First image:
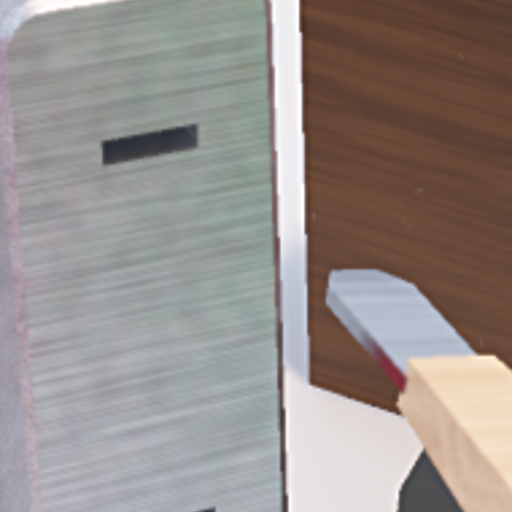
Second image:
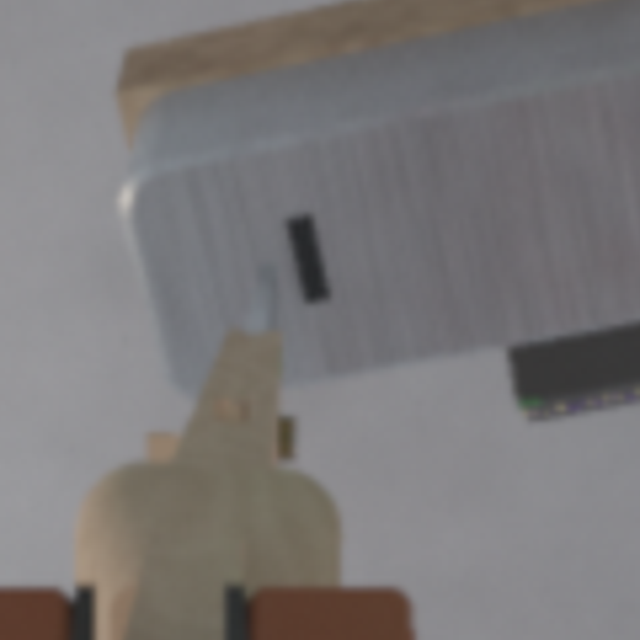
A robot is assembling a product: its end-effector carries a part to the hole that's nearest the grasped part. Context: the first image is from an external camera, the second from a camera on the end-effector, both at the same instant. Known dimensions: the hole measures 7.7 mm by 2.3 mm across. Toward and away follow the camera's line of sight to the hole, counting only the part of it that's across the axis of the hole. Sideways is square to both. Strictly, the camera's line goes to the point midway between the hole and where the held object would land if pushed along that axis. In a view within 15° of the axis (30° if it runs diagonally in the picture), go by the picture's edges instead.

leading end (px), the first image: [352, 274]
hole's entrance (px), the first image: [150, 144]
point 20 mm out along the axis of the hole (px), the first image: [231, 267]
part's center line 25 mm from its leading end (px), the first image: [499, 441]
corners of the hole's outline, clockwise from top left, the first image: [101, 141], [197, 123], [198, 148], [102, 166]
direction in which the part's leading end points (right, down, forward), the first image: [-0.56, -0.41, 0.72]
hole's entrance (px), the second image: [308, 259]
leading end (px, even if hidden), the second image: [271, 294]
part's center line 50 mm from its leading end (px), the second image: [211, 584]
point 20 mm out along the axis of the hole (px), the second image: [301, 358]
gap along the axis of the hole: 25 mm
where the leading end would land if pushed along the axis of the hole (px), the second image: [282, 173]
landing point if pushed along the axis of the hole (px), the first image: [243, 122]
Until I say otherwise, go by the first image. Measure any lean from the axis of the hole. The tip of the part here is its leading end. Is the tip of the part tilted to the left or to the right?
The tip is tilted to the left.
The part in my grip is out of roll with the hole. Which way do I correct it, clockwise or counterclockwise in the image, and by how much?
Counterclockwise, by 14°.
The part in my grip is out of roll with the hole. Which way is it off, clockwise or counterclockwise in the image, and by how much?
Clockwise, by 14°.
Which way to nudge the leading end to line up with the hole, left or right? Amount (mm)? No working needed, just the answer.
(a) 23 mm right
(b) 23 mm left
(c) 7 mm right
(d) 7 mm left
d
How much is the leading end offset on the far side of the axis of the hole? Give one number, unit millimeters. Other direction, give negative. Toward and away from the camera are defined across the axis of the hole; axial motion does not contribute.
+3
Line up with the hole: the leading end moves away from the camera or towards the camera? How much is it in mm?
towards, 3 mm
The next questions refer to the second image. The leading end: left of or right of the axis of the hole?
left
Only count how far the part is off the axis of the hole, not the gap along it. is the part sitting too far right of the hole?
no
